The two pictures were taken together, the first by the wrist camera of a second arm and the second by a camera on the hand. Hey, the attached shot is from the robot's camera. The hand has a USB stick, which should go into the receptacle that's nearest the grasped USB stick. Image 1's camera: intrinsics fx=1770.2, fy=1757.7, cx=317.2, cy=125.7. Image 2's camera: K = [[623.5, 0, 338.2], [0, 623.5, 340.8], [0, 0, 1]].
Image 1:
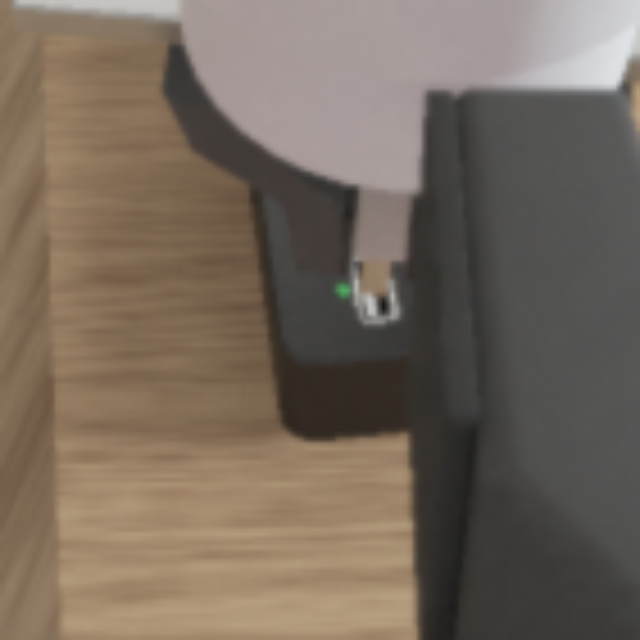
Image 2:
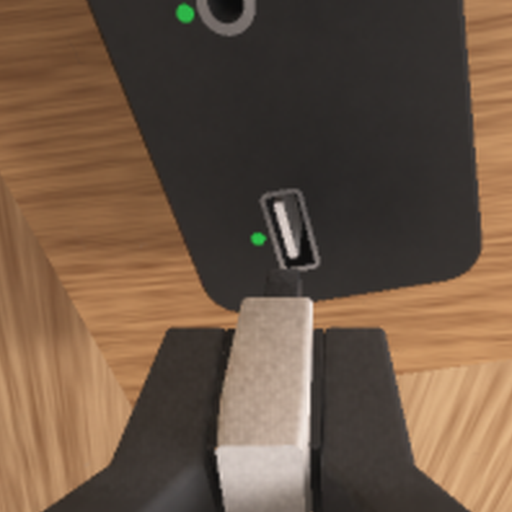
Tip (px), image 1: x=375, y=267
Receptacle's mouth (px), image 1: x=373, y=288
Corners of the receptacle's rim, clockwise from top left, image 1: x=354, y=261, x=382, y=258, x=394, y=316, x=364, y=319
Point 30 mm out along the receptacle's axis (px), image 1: x=379, y=176
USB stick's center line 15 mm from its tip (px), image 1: x=382, y=207
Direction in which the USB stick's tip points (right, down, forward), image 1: [-0.05, 0.70, 0.72]
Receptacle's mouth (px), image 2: x=291, y=232
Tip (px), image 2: x=286, y=305
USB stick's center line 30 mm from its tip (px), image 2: x=269, y=456
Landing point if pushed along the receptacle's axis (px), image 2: x=293, y=260
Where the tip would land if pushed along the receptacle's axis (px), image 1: x=372, y=312
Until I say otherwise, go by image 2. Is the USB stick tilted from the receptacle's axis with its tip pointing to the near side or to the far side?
Far side
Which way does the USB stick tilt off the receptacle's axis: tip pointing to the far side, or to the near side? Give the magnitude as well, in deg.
Far side, 3°
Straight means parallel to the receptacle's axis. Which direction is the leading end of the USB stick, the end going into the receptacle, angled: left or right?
left
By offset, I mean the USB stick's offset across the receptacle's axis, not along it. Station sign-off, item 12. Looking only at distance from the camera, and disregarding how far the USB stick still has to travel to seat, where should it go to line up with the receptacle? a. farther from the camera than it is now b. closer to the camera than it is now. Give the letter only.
b
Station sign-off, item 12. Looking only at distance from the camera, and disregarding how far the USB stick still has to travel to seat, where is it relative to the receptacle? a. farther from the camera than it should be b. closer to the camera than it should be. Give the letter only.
a
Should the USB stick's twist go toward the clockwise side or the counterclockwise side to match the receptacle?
counterclockwise
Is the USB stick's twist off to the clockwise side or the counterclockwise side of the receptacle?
clockwise
